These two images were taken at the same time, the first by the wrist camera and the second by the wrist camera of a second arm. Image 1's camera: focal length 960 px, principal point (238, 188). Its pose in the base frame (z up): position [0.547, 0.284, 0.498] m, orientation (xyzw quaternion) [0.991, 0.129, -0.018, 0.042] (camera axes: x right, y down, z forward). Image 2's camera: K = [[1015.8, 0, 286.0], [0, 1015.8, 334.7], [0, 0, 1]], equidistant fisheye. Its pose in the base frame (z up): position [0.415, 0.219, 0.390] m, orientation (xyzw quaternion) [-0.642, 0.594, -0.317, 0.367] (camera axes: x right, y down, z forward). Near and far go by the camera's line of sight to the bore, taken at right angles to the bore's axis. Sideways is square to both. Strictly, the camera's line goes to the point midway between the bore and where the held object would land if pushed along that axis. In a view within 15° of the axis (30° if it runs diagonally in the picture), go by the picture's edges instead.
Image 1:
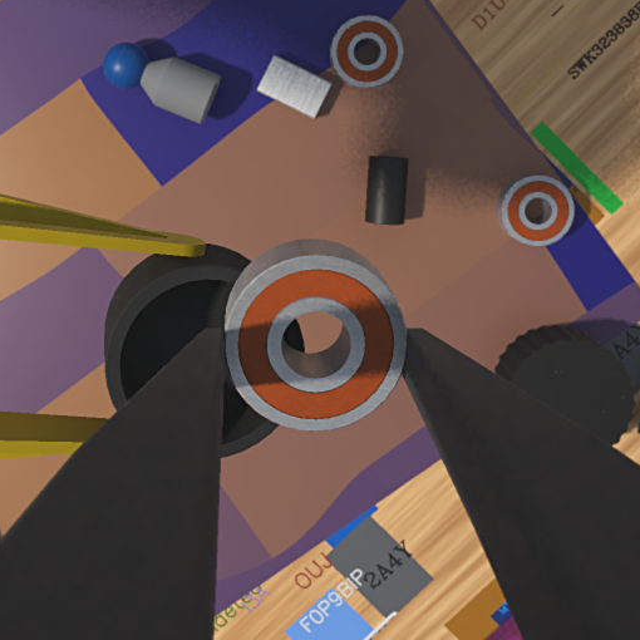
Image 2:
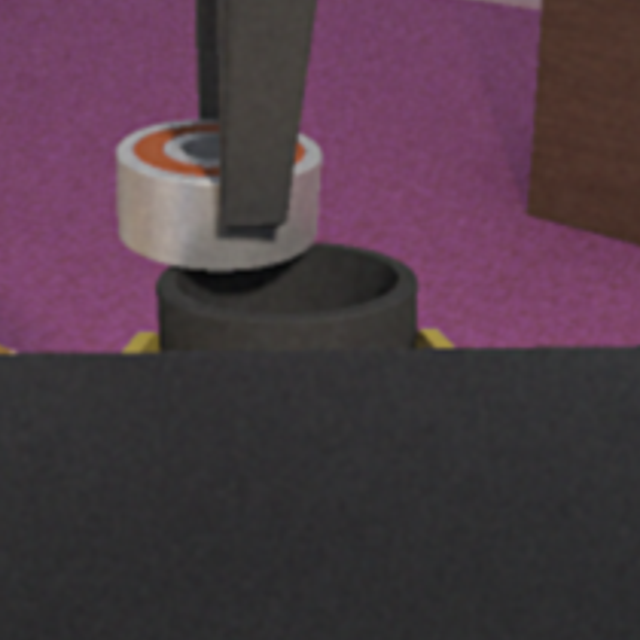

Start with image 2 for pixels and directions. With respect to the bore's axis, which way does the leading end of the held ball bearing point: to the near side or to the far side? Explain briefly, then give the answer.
If it were straight, the held ball bearing would be seen about 75° from end-on
It's seen about 67° from end-on
Its tail end leans 75 - 67 = 8° to the near side, so its leading end points to the far side
Answer: Far side
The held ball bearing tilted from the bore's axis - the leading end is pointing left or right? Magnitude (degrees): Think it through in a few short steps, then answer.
Leading end at (217, 227)
10 mm back along its center line: (218, 169)
If it were straight, that would be at (215, 167)
The difference has a component of 3.1 px right
At about 6.23 px/mm, that's 3.1 / 6.23 = 0.5 mm
Its tail end leans asin(0.5 / 10) = 3° that way, so its leading end points left
Answer: Left, 3°
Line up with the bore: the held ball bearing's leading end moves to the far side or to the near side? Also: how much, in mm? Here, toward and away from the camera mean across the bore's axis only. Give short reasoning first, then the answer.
Image 2: leading end at (217, 227), bore at (287, 275)
Image 1: leading end at (310, 322), bore at (206, 364)
Let g be the gap along the axis, d the offset away from image 2's camera, and s the offset to the right in image 2
s ≈ -10.6 mm
In image 2 it looks 8.0 mm out along the axis: 0.95 g + 0.3 d + 0.01 s = 8.0
In image 1 it looks 21.1 mm across the axis (right is positive): 0.9 d - 0.43 s = 21.1
Solving: g = 2.7 mm, d = 18.4 mm
Answer: Near side, 18.4 mm
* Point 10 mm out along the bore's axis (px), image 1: (212, 381)
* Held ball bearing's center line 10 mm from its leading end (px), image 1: (314, 338)
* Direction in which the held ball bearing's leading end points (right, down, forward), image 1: [0.00, -0.16, 0.99]
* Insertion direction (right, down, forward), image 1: [-0.14, -0.13, 0.98]
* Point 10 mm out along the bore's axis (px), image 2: (286, 209)
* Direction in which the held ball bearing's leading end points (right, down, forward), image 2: [-0.04, 0.88, 0.48]
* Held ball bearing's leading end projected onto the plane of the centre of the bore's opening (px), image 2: (218, 243)
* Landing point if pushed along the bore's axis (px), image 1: (307, 318)
